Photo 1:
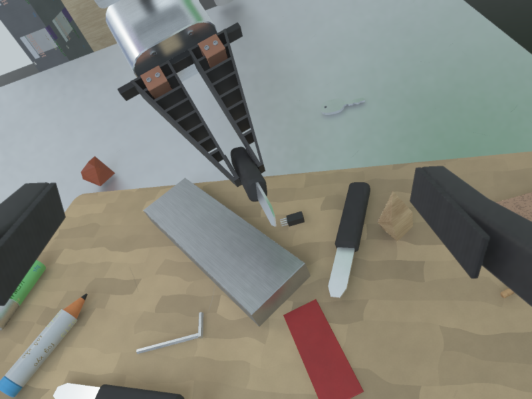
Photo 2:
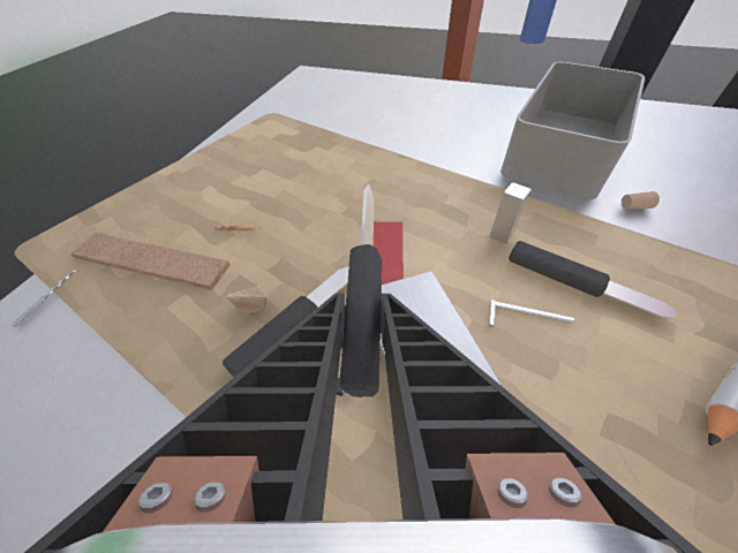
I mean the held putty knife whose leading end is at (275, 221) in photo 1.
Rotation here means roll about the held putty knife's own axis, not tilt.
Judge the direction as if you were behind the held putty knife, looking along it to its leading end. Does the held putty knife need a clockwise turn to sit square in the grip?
yes
